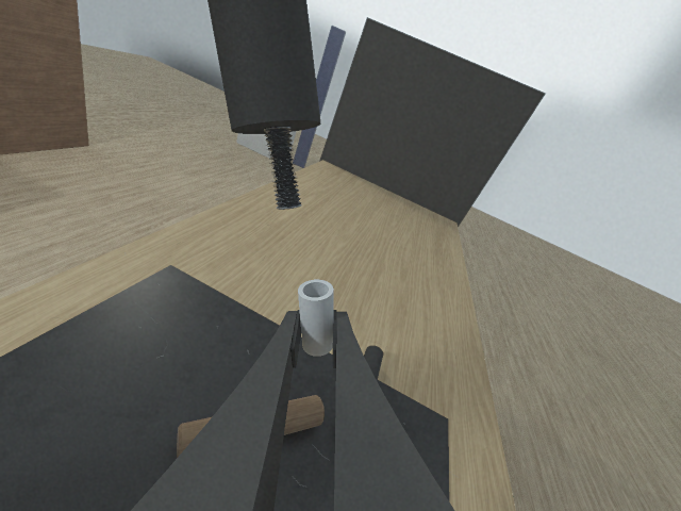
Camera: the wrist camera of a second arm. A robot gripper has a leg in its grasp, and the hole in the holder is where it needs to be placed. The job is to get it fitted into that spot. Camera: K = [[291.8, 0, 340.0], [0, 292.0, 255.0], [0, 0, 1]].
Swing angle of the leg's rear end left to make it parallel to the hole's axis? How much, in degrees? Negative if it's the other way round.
-4

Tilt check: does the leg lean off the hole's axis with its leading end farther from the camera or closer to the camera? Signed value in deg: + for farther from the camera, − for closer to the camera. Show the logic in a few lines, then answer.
If it were straight, the leg would be seen about 70° from end-on
It's seen about 83° from end-on
Its rear end leans 83 - 70 = 13° farther from the camera, so its leading end points closer to the camera
=> -13

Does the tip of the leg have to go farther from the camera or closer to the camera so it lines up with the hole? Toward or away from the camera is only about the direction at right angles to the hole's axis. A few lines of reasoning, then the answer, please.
Leading end at [289, 207], hole at [315, 289]
Gap along the axis ≈ 28.1 mm
Pushed straight in, it lands at [295, 282]
Its miss has a component of 8.2 px farther from the camera
Scale that way ≈ 1.68 px/mm
Offset = 8.2 / 1.68 = 4.9 mm
=> closer
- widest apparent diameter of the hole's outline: 26 px
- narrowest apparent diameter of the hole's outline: 15 px
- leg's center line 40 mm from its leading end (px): [266, 56]
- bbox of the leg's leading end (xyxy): [276, 205, 301, 209]
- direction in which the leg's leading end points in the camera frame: [0.10, 0.95, 0.30]
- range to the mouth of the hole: 10.1 cm
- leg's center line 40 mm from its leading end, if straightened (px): [275, 47]
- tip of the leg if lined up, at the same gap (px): [312, 212]
